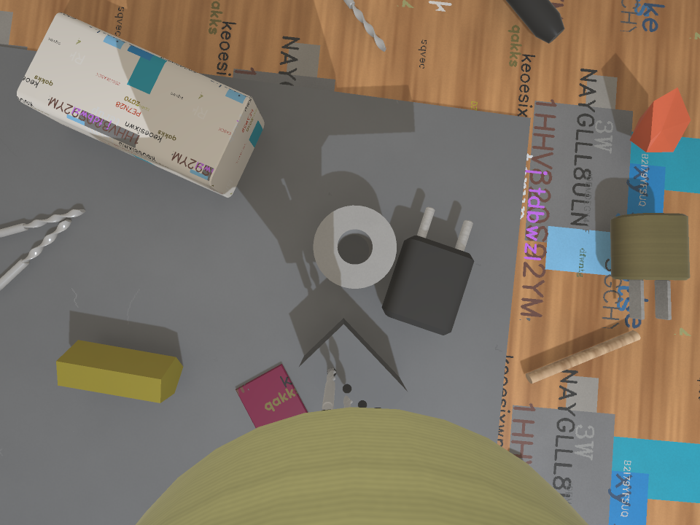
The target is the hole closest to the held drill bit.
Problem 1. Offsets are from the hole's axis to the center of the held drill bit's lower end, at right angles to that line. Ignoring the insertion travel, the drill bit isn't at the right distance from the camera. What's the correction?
Bring it closer to the camera.

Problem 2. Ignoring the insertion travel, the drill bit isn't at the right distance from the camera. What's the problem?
It's too far from the camera.
